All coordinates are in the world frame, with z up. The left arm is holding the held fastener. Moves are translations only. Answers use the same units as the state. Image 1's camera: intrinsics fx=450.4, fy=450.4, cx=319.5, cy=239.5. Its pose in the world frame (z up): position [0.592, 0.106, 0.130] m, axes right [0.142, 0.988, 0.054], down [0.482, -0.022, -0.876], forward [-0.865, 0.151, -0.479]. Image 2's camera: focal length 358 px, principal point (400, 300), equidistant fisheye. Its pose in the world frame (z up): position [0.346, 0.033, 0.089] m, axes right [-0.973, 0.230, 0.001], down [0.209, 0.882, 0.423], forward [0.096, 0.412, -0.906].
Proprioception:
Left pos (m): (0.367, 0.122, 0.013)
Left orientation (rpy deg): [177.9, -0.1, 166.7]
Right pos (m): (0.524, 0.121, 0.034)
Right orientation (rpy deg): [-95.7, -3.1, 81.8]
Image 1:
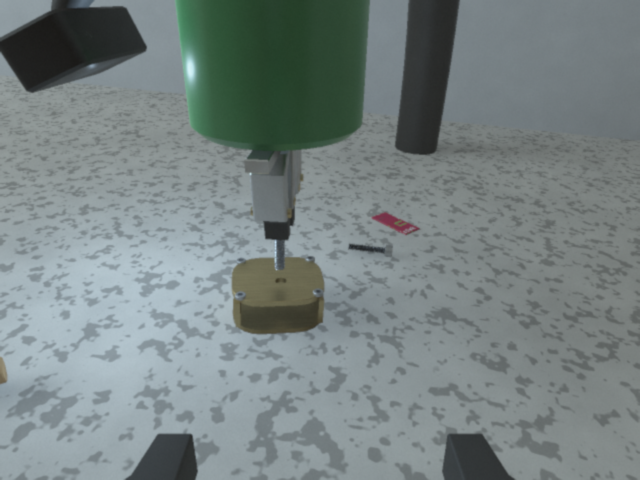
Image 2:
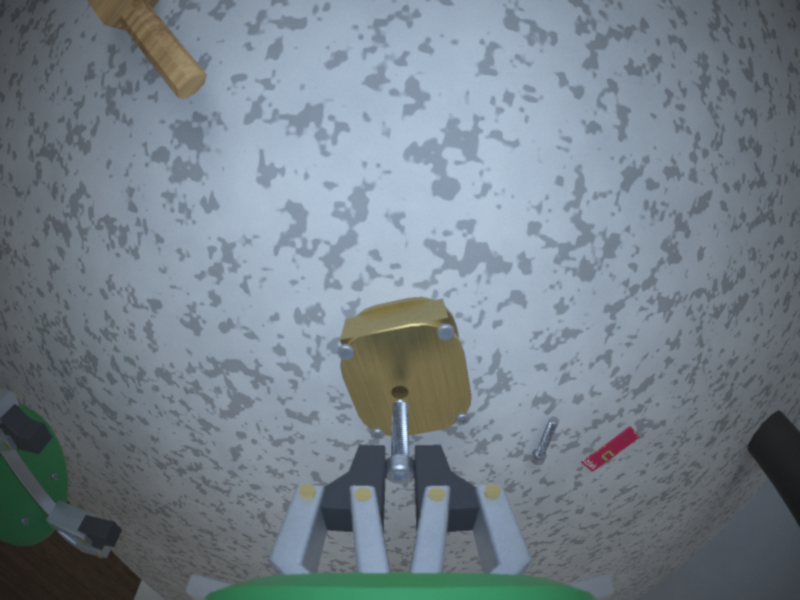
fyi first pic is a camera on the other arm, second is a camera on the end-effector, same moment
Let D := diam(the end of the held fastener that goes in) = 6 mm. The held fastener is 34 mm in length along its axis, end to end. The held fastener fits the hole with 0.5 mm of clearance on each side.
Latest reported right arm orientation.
[-95.7, -3.1, 81.8]
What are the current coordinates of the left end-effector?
(0.367, 0.122, 0.013)
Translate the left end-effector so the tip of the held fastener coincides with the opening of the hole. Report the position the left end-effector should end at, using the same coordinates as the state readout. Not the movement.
(0.367, 0.123, 0.004)
